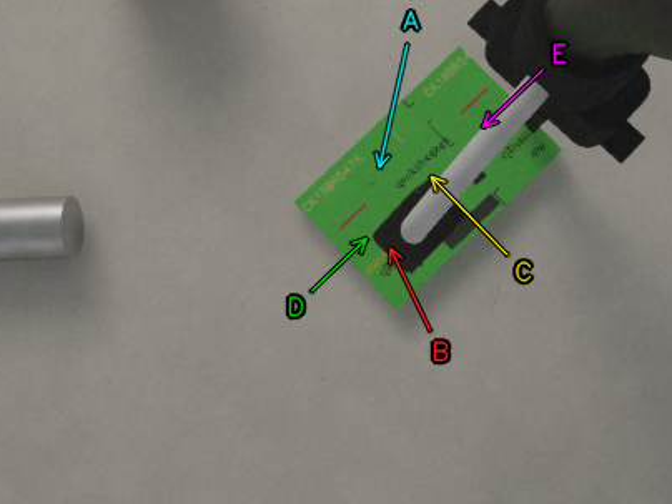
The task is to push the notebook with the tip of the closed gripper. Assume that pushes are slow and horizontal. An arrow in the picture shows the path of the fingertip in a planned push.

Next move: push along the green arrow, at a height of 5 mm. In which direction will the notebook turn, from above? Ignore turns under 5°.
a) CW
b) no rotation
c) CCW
b
